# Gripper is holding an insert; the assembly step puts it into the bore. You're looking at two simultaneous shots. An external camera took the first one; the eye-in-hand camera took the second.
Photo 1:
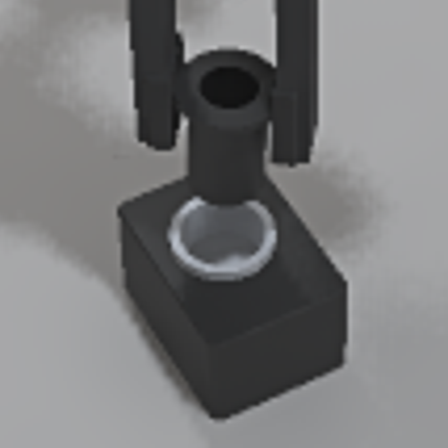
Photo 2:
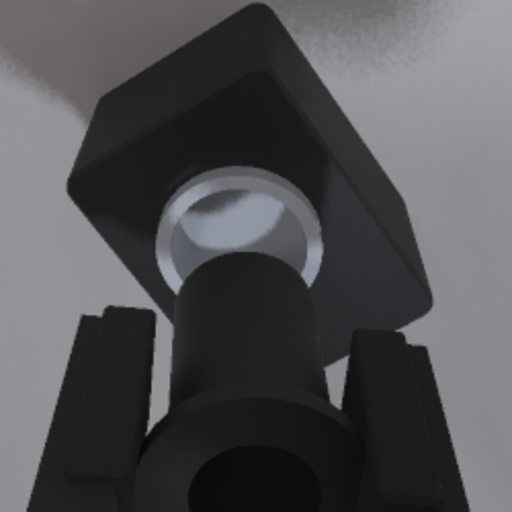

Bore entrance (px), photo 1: (222, 232)
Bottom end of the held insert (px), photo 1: (225, 177)
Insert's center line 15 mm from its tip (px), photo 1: (227, 131)
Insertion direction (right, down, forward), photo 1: [0.02, 0.69, 0.73]
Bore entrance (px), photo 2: (238, 249)
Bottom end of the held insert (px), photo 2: (244, 312)
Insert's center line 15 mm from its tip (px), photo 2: (248, 397)
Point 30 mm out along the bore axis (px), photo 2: (234, 402)
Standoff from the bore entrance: 16.5 mm
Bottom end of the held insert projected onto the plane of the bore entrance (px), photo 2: (245, 238)
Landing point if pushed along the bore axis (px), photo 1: (227, 225)
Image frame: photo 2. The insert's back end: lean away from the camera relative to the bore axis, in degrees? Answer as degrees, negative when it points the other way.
-1
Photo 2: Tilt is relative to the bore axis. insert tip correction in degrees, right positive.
3
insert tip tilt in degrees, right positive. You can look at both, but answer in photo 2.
-3
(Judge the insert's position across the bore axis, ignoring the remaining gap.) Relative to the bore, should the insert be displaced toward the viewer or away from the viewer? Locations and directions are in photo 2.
Away from the viewer
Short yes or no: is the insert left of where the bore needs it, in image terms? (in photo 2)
No
